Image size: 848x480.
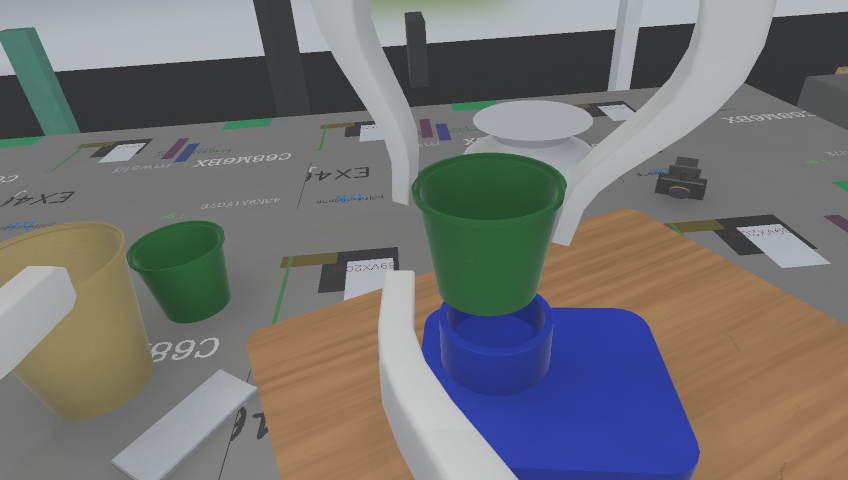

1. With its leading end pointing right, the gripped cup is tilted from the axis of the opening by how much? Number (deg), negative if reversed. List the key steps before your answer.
Leading end at (486, 283)
30 mm back along its center line: (487, 208)
If it were straight, that would be at (487, 208)
The difference has a component of 0.0 px right
At about 3.17 px/mm, that's 0.0 / 3.17 = 0.0 mm
Its upper end leans asin(0.0 / 30) = 0° that way
Answer: 0
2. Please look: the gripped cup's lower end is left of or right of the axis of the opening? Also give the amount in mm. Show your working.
Leading end at (486, 283), opening at (495, 313)
Gap along the axis ≈ 19.6 mm
Pushed straight in, it lands at (486, 325)
Its miss has a component of 8.9 px left
Scale that way ≈ 2.69 px/mm
Offset = 8.9 / 2.69 = 3.3 mm
Answer: Left, 3.3 mm
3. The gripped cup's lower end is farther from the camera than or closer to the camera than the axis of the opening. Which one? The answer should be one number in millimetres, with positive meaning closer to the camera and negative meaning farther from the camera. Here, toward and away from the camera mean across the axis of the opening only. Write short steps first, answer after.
Leading end at (486, 283), opening at (495, 313)
Gap along the axis ≈ 19.6 mm
Pushed straight in, it lands at (486, 325)
Its miss has a component of 12.1 px closer to the camera
Scale that way ≈ 1.78 px/mm
Offset = 12.1 / 1.78 = 6.8 mm
Answer: 6.8
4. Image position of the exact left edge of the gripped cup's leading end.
(437, 281)
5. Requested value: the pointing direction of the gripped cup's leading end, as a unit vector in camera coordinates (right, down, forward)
[0.06, 0.84, 0.54]
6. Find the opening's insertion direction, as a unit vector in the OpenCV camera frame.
[0.06, 0.84, 0.54]
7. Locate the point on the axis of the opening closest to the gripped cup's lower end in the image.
(496, 272)
